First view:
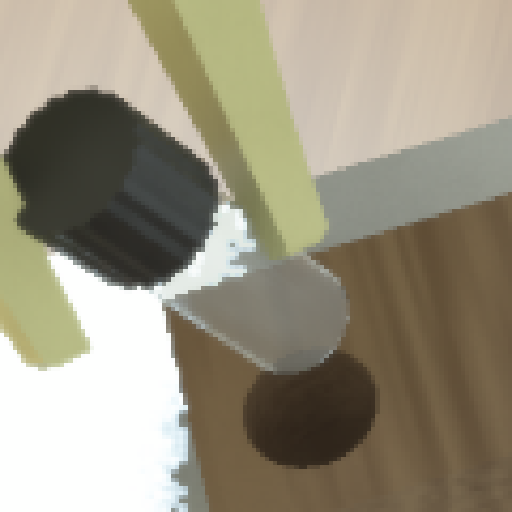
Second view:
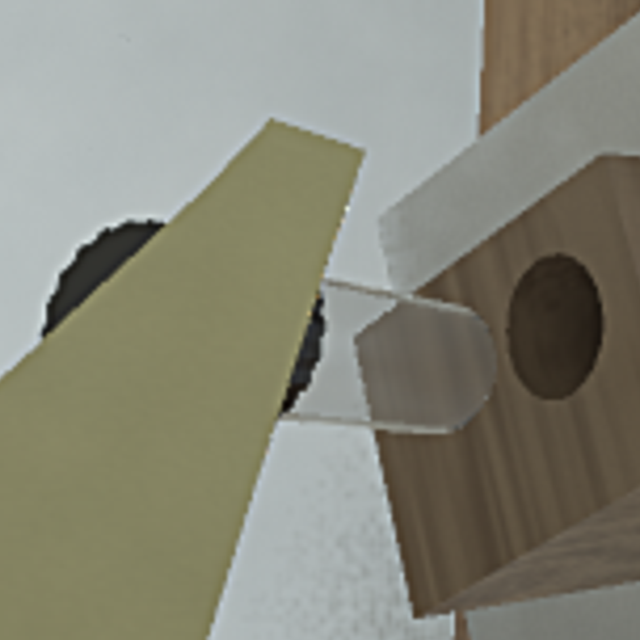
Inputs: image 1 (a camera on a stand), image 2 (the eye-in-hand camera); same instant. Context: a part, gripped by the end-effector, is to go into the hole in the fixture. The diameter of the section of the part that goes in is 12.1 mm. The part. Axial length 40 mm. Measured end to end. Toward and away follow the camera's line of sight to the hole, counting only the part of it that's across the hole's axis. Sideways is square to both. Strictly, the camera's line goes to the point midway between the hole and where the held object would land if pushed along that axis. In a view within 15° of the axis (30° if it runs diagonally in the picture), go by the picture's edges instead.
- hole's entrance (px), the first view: [310, 407]
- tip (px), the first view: [301, 323]
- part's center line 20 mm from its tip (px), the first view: [191, 247]
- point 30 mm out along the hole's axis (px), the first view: [235, 268]
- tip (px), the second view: [447, 369]
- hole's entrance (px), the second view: [553, 326]
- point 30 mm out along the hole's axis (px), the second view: [282, 328]
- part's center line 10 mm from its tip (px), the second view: [379, 359]
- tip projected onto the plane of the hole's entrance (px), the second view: [544, 366]
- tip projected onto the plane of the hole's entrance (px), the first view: [328, 376]
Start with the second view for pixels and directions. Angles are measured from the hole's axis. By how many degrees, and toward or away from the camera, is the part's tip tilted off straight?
17 degrees, away from the camera.
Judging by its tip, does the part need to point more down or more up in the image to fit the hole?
up
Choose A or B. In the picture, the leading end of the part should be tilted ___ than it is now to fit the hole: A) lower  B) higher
B
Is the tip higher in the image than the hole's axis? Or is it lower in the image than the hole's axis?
lower
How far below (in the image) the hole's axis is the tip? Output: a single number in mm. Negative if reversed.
4
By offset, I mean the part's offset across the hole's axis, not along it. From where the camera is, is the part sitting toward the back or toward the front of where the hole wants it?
back
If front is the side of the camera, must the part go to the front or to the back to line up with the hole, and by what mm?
To the front, 1 mm.
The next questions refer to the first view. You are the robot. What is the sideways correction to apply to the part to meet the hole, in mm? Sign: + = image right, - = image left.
-3 mm
